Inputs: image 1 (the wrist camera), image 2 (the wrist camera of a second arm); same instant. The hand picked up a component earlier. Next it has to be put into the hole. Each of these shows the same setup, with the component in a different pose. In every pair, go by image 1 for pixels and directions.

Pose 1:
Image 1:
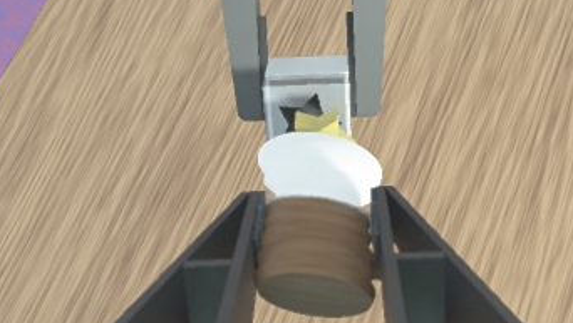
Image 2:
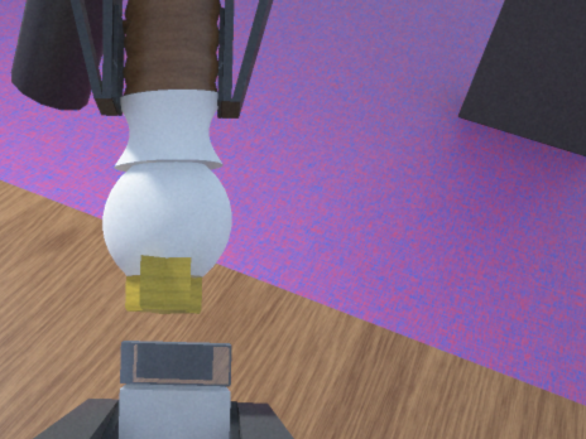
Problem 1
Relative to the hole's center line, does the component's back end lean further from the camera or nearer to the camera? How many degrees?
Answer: 0 degrees
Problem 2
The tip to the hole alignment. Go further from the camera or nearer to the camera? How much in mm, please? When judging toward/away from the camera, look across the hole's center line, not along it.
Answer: Further, 0.3 mm
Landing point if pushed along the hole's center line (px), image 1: [321, 123]

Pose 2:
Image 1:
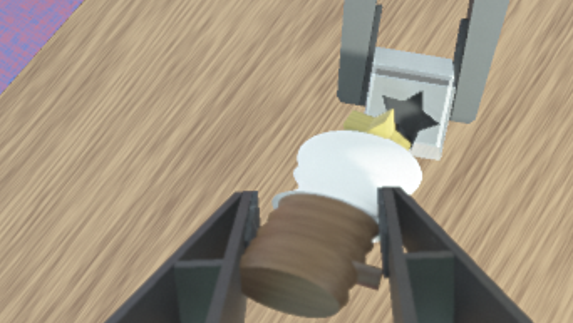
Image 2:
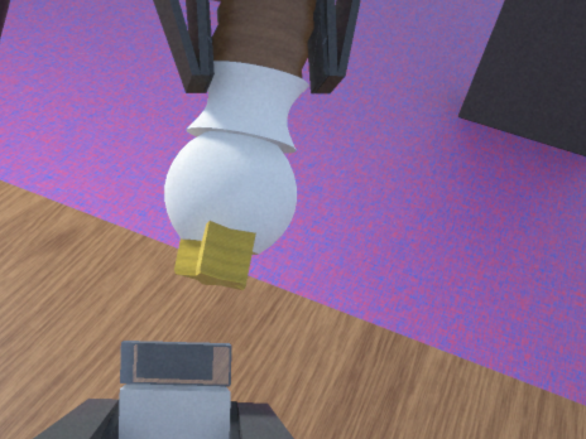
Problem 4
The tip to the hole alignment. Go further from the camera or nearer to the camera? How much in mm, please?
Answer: Further, 0.4 mm
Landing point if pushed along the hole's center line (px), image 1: [380, 114]

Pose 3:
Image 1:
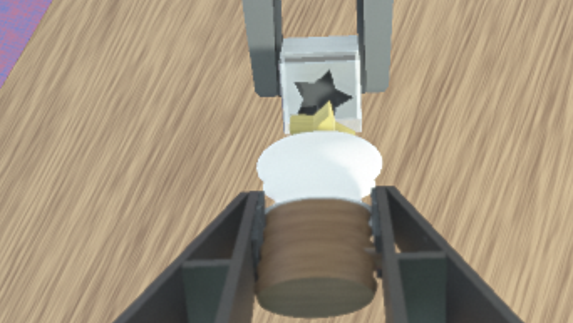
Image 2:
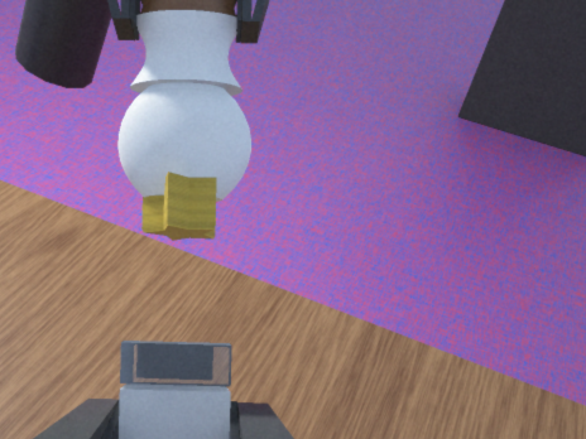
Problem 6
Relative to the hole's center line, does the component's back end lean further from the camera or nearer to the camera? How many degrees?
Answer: 0 degrees
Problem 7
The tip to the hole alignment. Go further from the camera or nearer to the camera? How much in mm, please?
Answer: 0.0 mm
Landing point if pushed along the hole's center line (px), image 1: [321, 98]
